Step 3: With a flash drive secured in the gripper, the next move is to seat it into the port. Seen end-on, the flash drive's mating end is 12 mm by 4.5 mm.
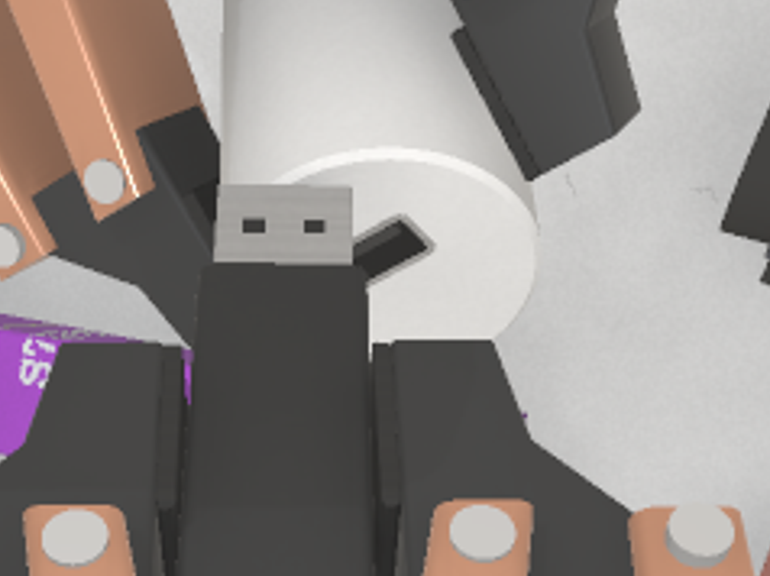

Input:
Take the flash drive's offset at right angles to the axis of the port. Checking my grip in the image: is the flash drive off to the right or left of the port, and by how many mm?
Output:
Left, 6.9 mm

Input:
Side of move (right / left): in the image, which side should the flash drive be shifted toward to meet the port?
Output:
Right

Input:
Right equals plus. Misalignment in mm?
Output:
-6.9 mm

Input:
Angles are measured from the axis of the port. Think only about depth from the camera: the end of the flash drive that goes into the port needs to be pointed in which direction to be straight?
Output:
Toward the camera

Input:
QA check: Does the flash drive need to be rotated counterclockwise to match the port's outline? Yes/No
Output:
Yes

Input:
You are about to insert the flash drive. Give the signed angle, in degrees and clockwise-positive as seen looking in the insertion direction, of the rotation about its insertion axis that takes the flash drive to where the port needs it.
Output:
-37°

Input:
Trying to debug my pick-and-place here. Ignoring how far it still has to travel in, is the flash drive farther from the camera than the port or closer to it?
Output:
Closer

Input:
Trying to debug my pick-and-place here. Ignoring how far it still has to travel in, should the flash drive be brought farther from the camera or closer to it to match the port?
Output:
Farther

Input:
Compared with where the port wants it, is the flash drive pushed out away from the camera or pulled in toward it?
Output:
Pulled in

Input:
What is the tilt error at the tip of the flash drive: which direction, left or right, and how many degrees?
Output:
Right, 2°

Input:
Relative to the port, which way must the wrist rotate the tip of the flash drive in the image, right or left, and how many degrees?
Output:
Left, 2 degrees

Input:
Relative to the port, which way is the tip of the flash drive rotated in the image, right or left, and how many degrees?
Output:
Right, 2 degrees
